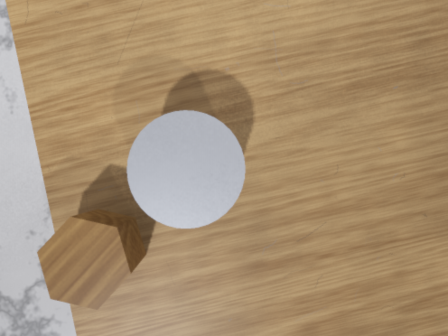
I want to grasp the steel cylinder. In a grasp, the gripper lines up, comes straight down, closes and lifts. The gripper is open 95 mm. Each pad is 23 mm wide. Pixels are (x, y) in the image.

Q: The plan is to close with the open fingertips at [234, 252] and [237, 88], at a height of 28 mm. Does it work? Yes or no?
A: No
